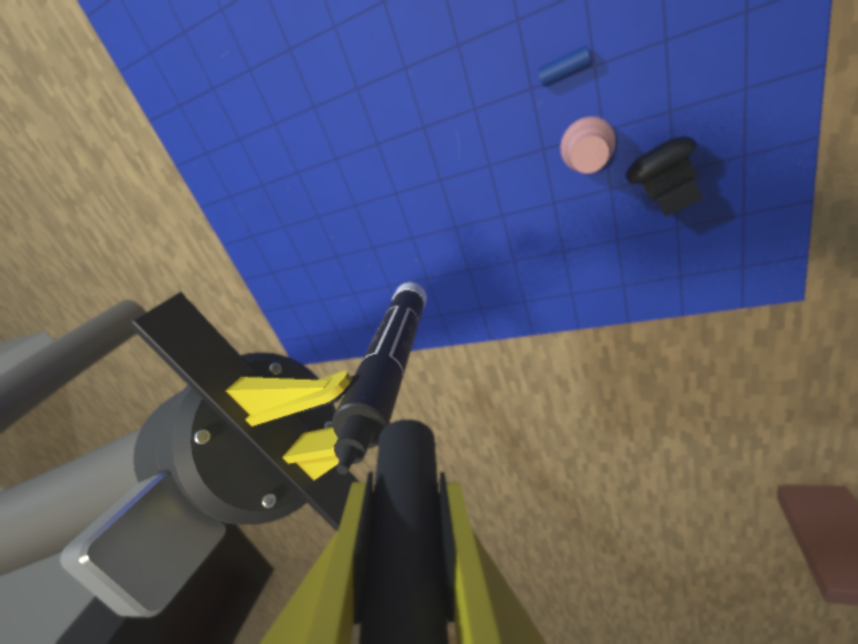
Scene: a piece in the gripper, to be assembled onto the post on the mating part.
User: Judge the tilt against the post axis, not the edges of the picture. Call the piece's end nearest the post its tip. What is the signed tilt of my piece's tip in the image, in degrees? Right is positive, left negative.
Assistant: -8°

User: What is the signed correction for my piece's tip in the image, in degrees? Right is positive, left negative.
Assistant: 8°

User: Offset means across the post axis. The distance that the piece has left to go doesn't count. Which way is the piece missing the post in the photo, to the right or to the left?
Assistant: It's missing it to the right.

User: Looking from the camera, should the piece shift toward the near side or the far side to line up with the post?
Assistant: Far side

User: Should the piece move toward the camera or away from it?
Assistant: away

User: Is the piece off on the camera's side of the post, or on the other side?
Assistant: the camera's side

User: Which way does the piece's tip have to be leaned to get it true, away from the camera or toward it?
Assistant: Away

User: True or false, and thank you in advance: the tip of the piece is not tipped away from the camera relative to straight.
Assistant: True
